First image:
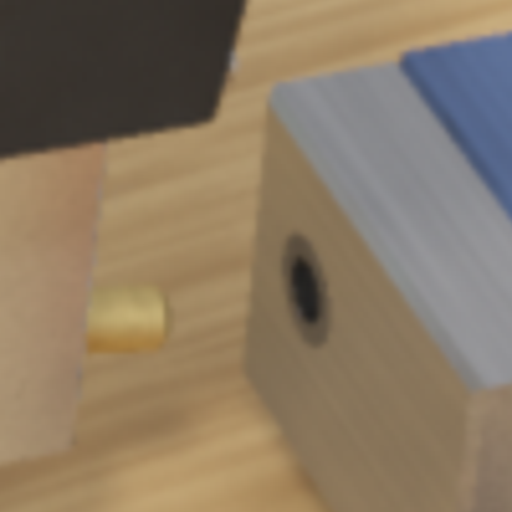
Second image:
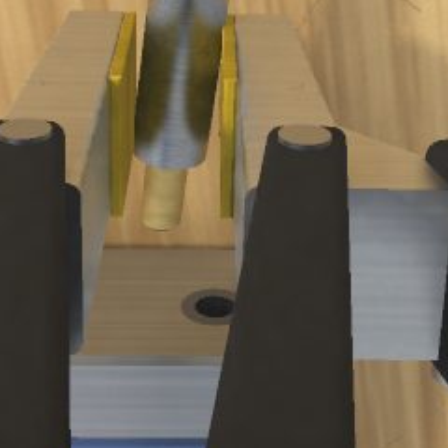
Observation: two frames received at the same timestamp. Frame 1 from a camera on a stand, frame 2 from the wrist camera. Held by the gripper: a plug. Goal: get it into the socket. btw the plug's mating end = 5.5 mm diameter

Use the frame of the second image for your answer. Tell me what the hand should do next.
Tilt the plug's rear end 7° left and 5° away from the camera, pivoting on its tip. Shift the plug 7.7 mm right and 6.8 mm away from the camera. Then guide it straight in.
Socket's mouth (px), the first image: (306,290)
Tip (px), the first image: (164,316)
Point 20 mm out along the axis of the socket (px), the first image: (84,336)
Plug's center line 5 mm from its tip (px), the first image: (105,319)
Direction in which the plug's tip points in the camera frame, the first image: [0.91, -0.04, 0.41]
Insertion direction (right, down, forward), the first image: [0.88, -0.18, 0.44]
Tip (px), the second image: (159,223)
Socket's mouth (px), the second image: (215,306)
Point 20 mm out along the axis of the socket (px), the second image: (217,178)
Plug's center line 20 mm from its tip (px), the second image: (177,87)
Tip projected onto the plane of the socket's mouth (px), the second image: (159,333)
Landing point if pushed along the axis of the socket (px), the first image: (349,278)

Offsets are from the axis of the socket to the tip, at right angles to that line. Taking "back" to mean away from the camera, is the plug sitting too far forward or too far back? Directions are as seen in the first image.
too far forward

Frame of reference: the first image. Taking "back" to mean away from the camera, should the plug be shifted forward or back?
back
